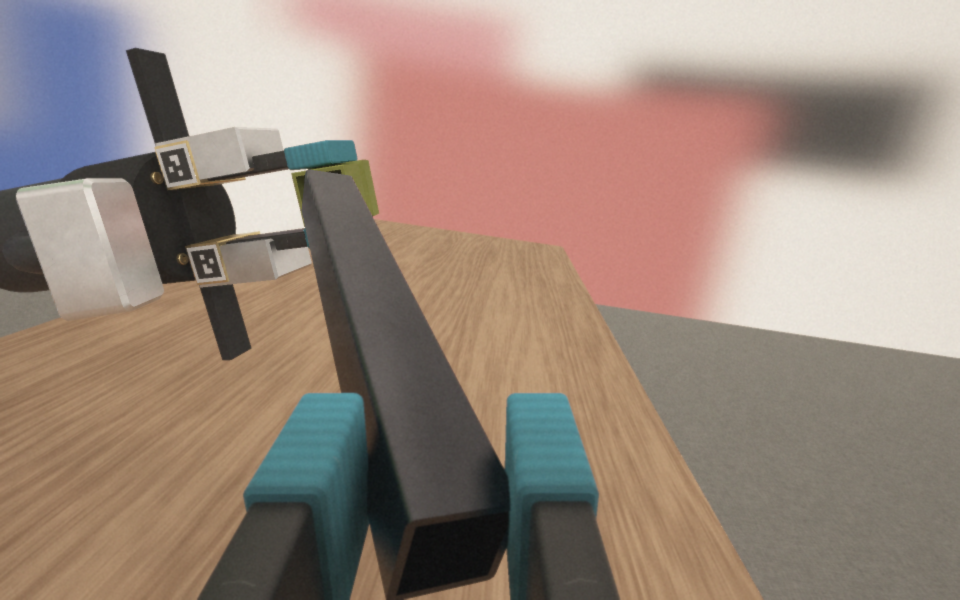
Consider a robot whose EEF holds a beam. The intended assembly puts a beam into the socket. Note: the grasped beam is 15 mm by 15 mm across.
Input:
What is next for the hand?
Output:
Swing the beam's rear end 20° toward the top of the picture and 19° to the far side, pivoting on its tip. Twist it 21° counterclockwise, as seen from its rear end. Move the beam 4.4 mm to the far side. Then slide it straight in.
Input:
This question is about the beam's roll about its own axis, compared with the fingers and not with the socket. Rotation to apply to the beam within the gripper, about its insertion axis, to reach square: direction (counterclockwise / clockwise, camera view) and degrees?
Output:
counterclockwise, 15°
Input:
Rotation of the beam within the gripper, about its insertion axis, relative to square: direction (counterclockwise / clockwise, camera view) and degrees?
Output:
clockwise, 15°
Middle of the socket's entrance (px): [323, 196]
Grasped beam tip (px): [327, 194]
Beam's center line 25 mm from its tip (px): [337, 222]
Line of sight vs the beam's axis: 20°
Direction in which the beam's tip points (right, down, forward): [-0.36, -0.50, 0.79]
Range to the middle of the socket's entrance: 18.7 cm
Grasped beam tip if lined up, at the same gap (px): [314, 198]
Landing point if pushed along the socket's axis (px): [335, 193]
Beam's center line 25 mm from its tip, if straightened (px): [300, 199]
